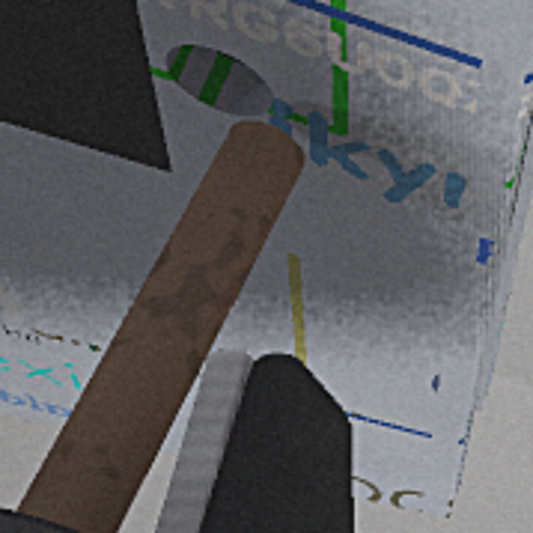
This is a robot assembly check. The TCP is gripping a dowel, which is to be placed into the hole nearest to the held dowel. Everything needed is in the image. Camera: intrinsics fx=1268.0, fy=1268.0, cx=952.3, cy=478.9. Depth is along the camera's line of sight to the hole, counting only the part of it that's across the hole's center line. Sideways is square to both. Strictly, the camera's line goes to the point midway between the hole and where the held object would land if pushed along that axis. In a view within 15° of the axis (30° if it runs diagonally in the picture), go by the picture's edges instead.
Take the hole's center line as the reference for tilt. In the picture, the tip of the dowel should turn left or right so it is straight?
left
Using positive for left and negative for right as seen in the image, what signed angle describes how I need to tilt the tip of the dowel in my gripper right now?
3°
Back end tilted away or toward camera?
toward
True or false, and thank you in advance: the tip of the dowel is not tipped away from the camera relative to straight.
False
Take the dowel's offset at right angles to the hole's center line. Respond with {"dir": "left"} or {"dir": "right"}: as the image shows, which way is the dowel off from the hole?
{"dir": "right"}
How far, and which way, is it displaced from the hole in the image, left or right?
4 mm right
